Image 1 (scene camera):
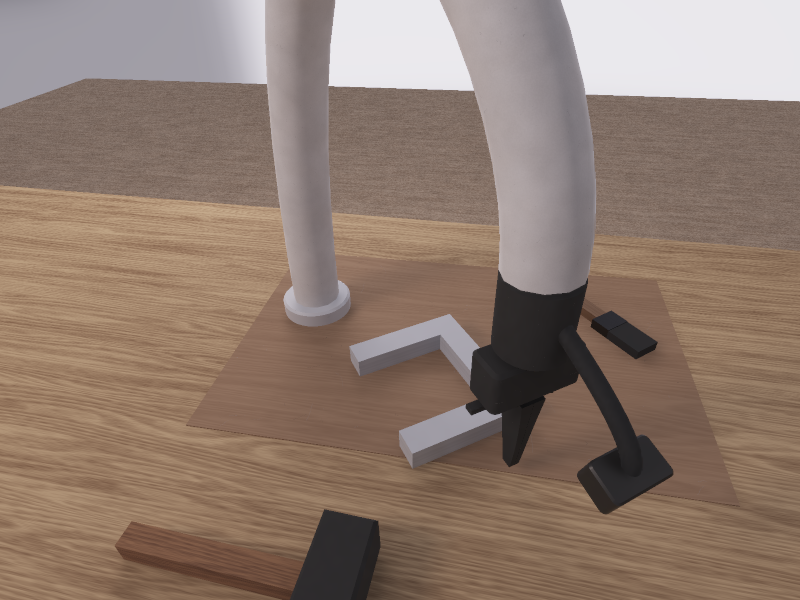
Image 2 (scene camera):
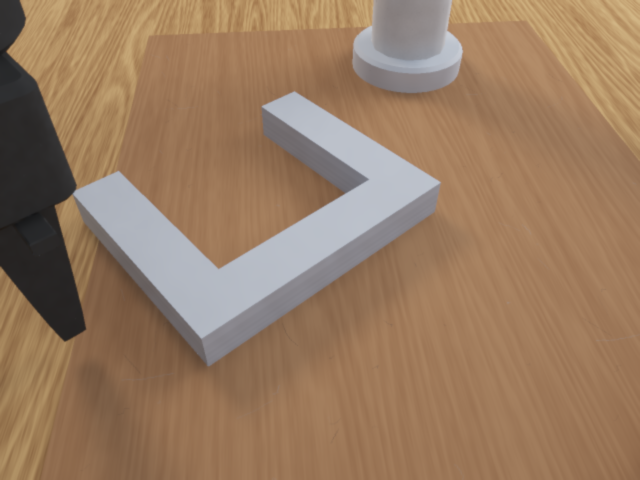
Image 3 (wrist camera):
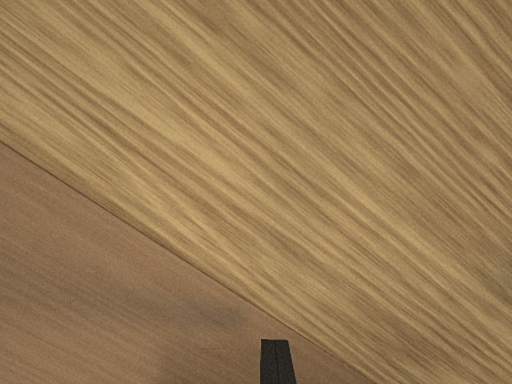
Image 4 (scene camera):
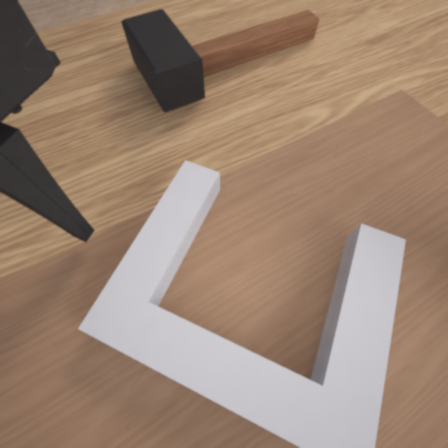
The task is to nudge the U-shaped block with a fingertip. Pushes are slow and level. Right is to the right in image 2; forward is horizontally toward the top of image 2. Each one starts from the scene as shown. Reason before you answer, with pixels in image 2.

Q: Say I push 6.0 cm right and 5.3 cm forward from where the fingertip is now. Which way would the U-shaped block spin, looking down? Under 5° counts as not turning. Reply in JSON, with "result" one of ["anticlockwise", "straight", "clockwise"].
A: Center of mass: (275, 215)
Path: (71, 330) to (209, 251)
The line of the push goes through the center of mass.
That leaves almost no lever to turn it.
Answer: {"result": "straight"}

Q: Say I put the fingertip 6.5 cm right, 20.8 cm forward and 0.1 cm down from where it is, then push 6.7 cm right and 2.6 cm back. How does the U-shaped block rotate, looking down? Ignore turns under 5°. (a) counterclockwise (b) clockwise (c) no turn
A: Center of mass: (275, 215)
Path: (245, 100) to (336, 120)
Looking along the push, its line passes 10.6 cm left of the center of mass.
Pushing on the left turns it clockwise.
Answer: b

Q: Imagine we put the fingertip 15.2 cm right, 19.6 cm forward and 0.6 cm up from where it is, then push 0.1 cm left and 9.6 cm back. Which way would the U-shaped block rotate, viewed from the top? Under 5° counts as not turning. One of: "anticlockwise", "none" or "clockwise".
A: Center of mass: (275, 215)
Path: (363, 101) to (370, 187)
Looking along the push, its line passes 5.6 cm left of the center of mass.
Pushing on the left turns it clockwise.
Answer: clockwise

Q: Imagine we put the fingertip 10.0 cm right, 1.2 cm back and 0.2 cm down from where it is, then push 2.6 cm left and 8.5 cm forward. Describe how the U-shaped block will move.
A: Center of mass: (275, 215)
Path: (277, 353) to (239, 228)
Looking along the push, its line passes 2.3 cm left of the center of mass.
Pushing on the left turns it clockwise.
Answer: It slides, and turns clockwise by about 15° (seen from above).

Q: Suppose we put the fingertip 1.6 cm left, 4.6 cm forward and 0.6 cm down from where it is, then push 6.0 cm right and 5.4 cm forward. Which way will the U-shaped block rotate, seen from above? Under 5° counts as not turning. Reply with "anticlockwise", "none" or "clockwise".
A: Center of mass: (275, 215)
Path: (70, 266) to (195, 202)
Looking along the push, its line passes 4.6 cm left of the center of mass.
Pushing on the left turns it clockwise.
Answer: clockwise
